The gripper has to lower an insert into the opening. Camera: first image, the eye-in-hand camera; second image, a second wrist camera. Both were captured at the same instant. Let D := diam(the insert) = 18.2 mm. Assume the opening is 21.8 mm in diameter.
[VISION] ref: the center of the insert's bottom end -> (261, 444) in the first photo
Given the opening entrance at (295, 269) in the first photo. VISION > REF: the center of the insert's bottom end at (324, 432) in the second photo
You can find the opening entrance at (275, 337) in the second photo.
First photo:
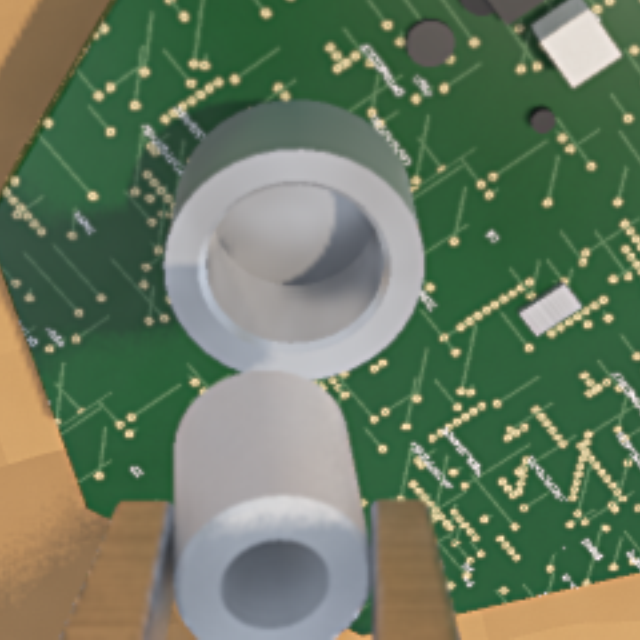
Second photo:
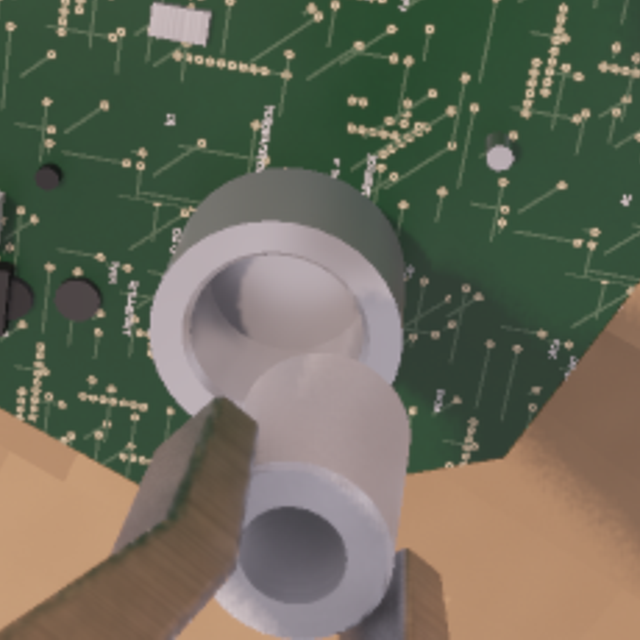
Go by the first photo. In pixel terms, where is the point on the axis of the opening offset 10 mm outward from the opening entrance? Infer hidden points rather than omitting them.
(295, 312)
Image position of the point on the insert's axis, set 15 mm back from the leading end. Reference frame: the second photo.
(301, 520)
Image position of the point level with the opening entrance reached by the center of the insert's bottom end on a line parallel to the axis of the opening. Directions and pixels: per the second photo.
(340, 318)
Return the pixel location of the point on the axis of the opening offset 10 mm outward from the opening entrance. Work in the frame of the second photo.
(264, 383)
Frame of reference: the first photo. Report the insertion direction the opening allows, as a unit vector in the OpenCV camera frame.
[-0.05, -0.29, 0.95]
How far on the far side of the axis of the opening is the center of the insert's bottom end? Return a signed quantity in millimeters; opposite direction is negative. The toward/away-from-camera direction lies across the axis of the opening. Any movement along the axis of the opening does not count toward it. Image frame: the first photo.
7.9
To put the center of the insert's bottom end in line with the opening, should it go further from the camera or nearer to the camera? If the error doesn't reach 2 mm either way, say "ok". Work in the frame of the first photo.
nearer
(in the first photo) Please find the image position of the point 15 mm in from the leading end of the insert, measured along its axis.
(271, 544)
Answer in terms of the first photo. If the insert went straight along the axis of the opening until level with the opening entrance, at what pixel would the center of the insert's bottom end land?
(266, 326)
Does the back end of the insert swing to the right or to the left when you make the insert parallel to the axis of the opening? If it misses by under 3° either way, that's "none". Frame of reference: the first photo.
left
